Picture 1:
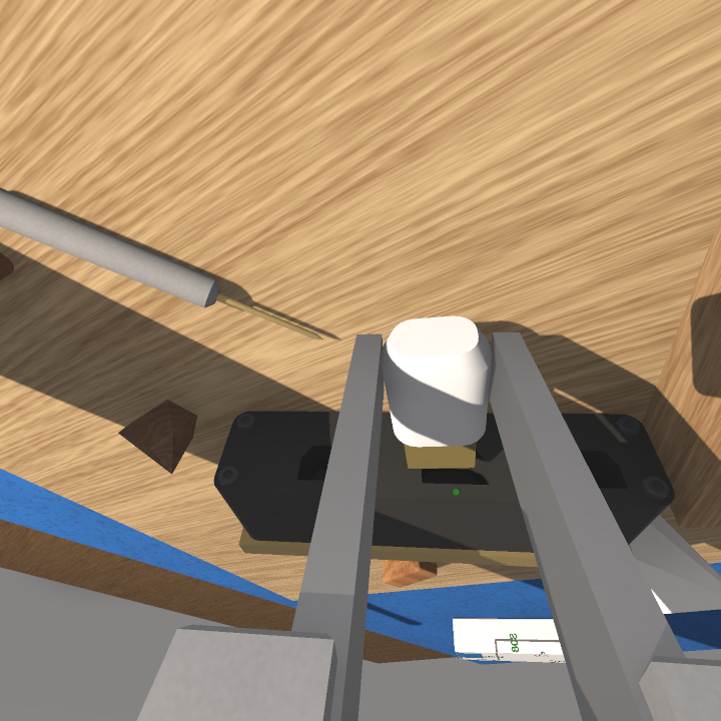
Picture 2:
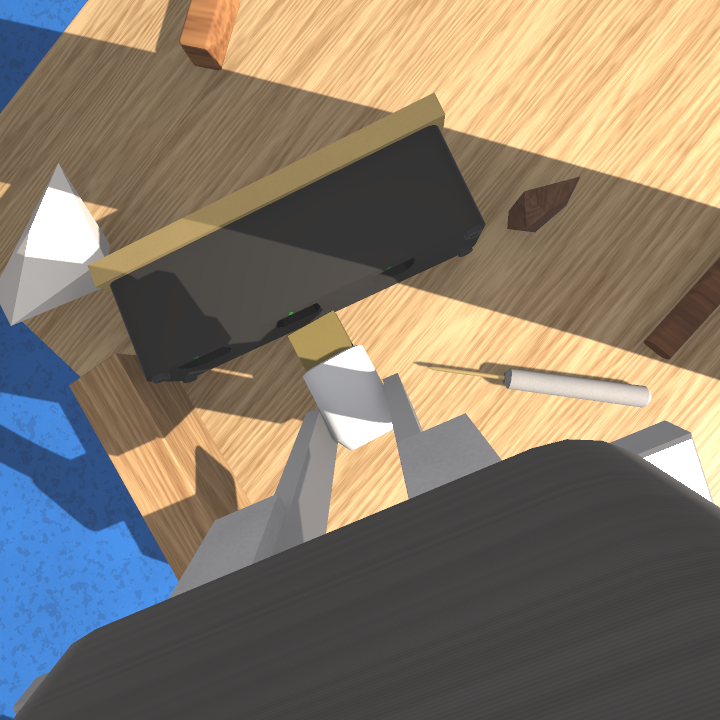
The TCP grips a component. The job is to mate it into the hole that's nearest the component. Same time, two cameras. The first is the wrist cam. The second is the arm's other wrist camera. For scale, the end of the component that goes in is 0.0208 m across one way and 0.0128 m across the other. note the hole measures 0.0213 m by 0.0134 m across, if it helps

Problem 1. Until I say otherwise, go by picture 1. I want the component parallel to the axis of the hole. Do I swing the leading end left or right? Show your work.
Leading end at (439, 451)
50 mm back along its center line: (434, 341)
If it were straight, that would be at (450, 340)
The difference has a component of 16.2 px left
At about 4.19 px/mm, that's 16.2 / 4.19 = 3.9 mm
Its rear end leans asin(3.9 / 50) = 4° that way, so its leading end points right
Answer: left
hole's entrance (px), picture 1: (453, 465)
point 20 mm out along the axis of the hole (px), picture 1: (458, 431)
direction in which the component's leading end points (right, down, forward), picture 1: [0.16, 0.68, 0.71]
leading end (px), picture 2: (313, 324)
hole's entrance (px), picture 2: (296, 316)
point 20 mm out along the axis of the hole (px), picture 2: (315, 361)
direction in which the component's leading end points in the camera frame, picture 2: [-0.47, -0.88, 0.10]
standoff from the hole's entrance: 5.6 mm
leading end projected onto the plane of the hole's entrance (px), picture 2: (308, 312)
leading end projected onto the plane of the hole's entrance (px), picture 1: (438, 459)
